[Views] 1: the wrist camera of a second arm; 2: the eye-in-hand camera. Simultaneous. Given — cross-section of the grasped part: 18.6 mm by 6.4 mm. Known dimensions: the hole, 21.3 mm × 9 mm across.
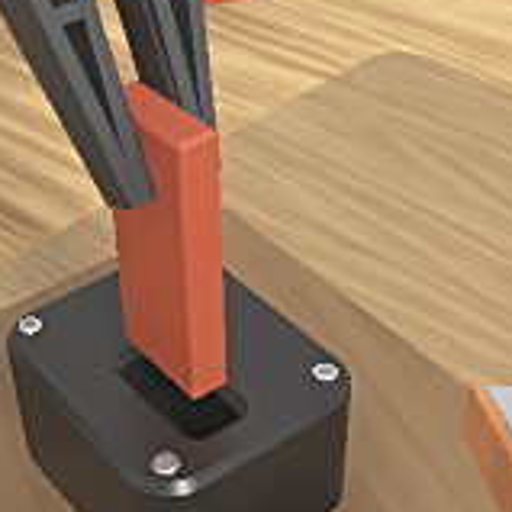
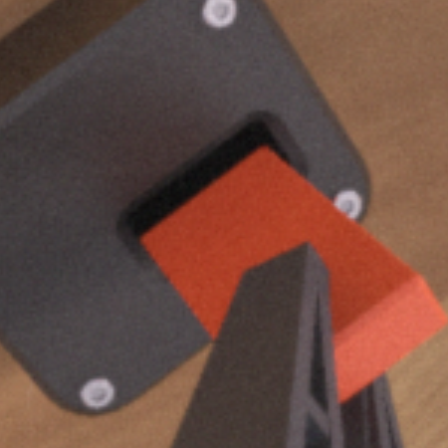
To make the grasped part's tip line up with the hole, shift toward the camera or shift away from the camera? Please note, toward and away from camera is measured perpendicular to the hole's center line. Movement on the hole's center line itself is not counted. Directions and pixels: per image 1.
Toward
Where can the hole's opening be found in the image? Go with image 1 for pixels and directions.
(178, 384)
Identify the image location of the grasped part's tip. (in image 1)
(175, 361)
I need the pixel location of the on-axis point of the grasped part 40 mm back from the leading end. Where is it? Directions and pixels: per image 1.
(159, 141)
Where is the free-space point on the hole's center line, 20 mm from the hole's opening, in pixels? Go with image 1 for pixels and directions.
(170, 285)
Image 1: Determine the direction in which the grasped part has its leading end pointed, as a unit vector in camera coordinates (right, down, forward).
[0.04, 0.72, 0.70]
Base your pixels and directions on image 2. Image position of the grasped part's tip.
(214, 210)
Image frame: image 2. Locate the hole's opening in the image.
(214, 197)
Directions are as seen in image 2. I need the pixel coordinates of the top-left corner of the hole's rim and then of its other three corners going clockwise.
(124, 222), (264, 117), (301, 173), (164, 276)
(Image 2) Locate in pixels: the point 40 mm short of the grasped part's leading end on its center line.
(337, 340)
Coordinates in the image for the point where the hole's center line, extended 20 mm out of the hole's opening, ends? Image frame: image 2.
(266, 252)
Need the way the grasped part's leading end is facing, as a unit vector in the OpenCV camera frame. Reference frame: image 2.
[-0.30, -0.36, 0.88]
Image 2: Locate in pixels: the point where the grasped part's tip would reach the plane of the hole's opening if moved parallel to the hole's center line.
(205, 200)
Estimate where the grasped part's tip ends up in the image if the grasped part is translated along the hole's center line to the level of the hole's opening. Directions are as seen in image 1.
(176, 379)
